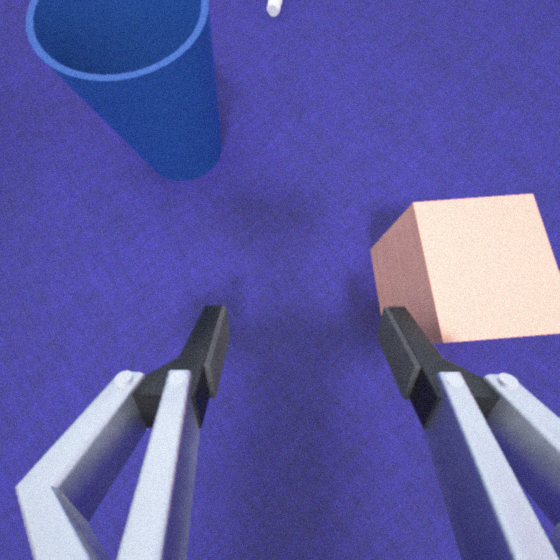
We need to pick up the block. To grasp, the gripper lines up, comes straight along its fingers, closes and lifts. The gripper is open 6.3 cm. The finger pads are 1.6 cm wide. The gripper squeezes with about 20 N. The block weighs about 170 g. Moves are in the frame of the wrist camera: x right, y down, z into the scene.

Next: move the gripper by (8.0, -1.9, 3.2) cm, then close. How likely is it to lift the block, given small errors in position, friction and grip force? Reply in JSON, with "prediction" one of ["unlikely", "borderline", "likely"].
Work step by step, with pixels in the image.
Open fingertips: (389, 275) and (507, 276)
Their height above the table: 2.6 cm
Way in: clear.
The fingers overlap it by 4.8 cm from their tips.
Width at the pads: 5.5 cm
Once gripped, the pads press on it head-on.
Weight: about 170 g
Center of mass: (448, 280)
The pads can hold that.
Answer: {"prediction": "likely"}
